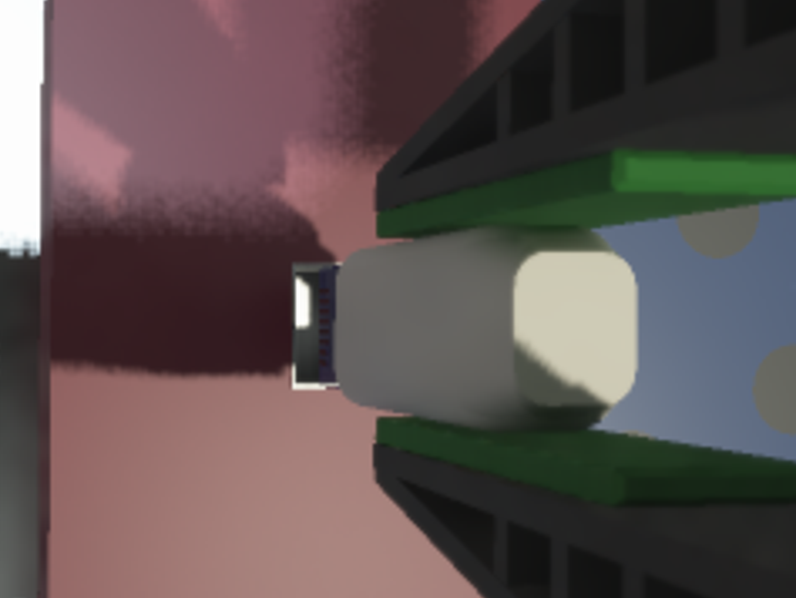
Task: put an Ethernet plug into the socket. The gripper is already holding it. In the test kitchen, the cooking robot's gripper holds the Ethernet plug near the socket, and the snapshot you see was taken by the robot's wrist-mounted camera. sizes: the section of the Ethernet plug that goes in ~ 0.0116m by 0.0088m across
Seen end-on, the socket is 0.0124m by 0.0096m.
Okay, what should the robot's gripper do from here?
It's lined up and straight, so push it straight in.
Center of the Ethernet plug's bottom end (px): (350,327)
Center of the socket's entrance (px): (328,325)
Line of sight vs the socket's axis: 16°
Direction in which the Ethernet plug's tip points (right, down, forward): [-0.19, 0.00, 0.98]
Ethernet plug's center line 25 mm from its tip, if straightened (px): (437,328)
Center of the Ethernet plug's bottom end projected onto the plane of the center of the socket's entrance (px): (327,326)
